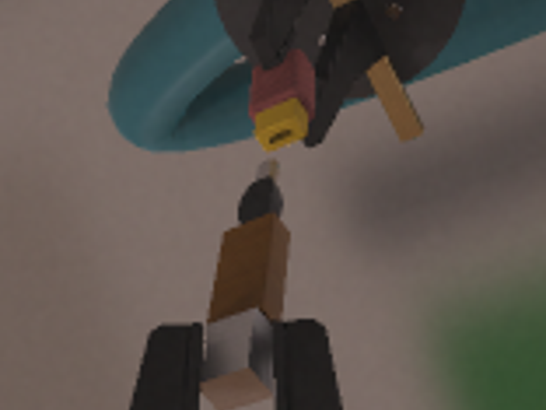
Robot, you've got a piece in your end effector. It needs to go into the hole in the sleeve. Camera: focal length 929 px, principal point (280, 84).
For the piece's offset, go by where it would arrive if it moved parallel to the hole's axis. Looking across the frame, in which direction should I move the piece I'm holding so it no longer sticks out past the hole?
To the right.
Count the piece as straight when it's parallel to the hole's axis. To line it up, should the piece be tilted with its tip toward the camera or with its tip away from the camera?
Tilt it 1.9° with its tip away from the camera.
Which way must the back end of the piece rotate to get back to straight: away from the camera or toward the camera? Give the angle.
Toward the camera, 1.9°
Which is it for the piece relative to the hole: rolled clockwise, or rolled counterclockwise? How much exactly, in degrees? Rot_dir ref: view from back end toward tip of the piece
Can't tell exactly from this view: probably between 6.0 degrees clockwise and 32.0 degrees counterclockwise. A closer look or another angle would help.
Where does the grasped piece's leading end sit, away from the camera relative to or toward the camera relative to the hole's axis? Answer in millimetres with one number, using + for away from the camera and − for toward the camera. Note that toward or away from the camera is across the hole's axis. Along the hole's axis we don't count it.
5
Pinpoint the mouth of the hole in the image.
(281, 136)
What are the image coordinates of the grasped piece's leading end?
(266, 162)
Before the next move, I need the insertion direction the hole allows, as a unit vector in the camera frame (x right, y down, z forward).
[0.03, -0.54, 0.84]
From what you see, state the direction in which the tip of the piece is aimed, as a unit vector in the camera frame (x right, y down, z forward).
[0.08, -0.56, 0.82]
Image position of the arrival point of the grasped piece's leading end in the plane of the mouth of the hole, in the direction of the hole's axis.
(267, 156)
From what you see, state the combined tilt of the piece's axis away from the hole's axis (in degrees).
3.5 degrees
